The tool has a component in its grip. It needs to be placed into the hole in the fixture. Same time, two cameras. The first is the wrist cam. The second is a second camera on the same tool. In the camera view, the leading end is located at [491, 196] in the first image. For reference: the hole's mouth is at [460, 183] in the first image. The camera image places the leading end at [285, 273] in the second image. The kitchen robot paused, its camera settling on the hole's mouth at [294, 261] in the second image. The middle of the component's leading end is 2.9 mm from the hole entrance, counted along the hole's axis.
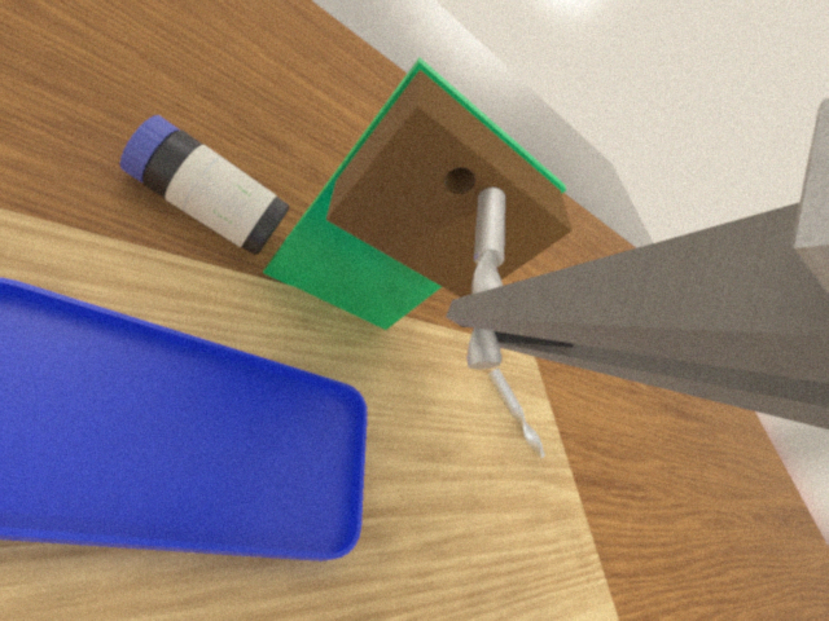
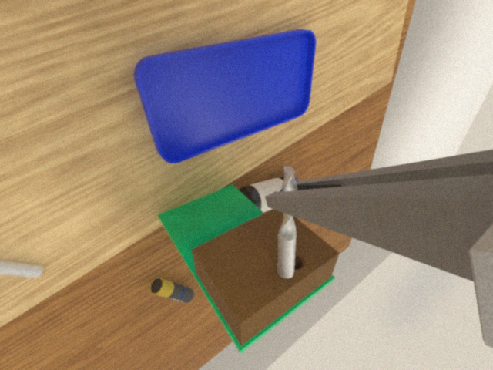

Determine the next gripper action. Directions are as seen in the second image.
Tilt the component's rear end 5 deg right and 6 deg to the near side, pivoting on its leading end. Shift the component 5 mm right and 14 mm to the far side. Then slide it straight in.
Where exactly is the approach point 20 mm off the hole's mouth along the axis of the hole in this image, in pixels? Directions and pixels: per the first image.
[461, 211]
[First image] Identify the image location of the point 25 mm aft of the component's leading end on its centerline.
[489, 237]
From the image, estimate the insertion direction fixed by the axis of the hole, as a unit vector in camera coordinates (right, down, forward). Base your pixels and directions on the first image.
[0.04, -0.78, 0.63]
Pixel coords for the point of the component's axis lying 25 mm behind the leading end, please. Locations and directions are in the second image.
[286, 247]
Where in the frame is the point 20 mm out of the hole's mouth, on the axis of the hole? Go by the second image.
[297, 244]
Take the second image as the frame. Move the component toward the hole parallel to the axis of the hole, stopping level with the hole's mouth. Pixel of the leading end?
[285, 275]
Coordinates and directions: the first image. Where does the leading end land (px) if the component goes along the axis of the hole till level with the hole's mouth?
[491, 192]
